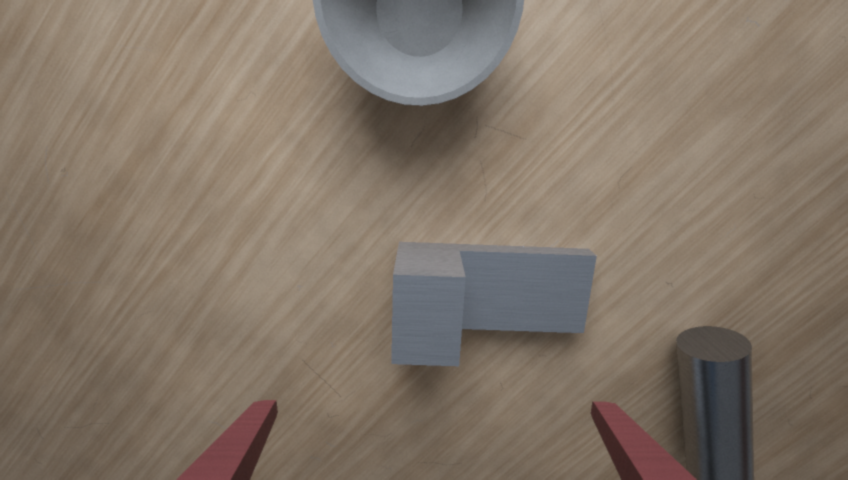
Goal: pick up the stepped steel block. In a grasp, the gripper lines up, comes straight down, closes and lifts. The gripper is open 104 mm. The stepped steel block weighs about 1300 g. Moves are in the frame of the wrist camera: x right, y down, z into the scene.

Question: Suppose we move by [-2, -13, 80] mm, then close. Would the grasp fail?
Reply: Yes.

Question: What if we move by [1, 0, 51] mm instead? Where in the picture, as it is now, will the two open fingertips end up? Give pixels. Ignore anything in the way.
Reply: [317, 362] and [549, 363]

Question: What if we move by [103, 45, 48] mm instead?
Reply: [547, 467] and [783, 468]

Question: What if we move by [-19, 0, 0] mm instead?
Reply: [218, 406] and [532, 407]

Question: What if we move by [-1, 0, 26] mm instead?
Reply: [296, 380] and [562, 381]
